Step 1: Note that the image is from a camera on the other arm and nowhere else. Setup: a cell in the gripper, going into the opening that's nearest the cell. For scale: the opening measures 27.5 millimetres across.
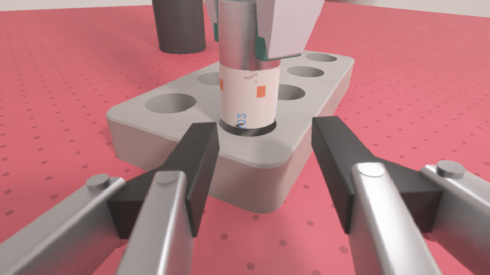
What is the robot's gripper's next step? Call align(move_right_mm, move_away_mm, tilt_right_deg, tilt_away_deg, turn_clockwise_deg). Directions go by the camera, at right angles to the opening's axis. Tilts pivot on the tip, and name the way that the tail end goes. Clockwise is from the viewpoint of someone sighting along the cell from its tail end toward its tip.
align(0.0, 0.0, 0, 0, 0)
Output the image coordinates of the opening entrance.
[247, 122]
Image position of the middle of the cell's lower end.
[248, 116]
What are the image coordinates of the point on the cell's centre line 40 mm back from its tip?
[251, 26]
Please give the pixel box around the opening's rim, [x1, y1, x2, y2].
[219, 110, 276, 136]
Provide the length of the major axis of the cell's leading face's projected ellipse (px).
55 px
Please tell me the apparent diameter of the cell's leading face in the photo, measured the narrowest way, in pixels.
24 px
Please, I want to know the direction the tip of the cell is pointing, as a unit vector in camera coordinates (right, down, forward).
[-0.02, 0.86, 0.51]
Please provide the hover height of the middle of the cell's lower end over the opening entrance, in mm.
3.4 mm
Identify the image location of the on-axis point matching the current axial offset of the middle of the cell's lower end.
[248, 116]
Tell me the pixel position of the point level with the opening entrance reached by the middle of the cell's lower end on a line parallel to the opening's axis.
[247, 122]
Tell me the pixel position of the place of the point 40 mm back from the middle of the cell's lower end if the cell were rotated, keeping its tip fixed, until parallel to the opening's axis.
[251, 26]
